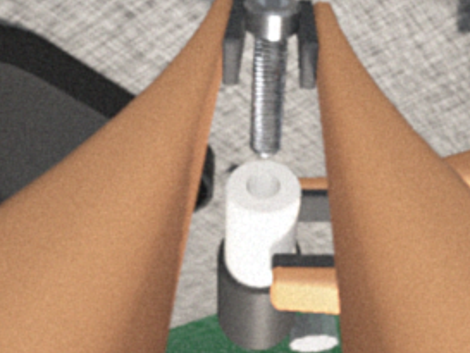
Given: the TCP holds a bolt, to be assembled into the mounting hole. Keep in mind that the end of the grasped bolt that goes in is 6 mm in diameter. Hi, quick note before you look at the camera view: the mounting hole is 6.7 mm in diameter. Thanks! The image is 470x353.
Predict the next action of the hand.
It's lined up and straight, so push it straight in.
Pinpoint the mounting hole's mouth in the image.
(263,185)
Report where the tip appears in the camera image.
(265,146)
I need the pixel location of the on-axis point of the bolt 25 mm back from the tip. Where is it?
(272,23)
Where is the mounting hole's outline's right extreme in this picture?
(280,186)
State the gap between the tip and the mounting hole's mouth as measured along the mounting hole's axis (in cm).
0.9 cm
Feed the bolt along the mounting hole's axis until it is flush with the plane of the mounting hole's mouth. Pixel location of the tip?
(263,185)
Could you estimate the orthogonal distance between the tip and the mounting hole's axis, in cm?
0.0 cm
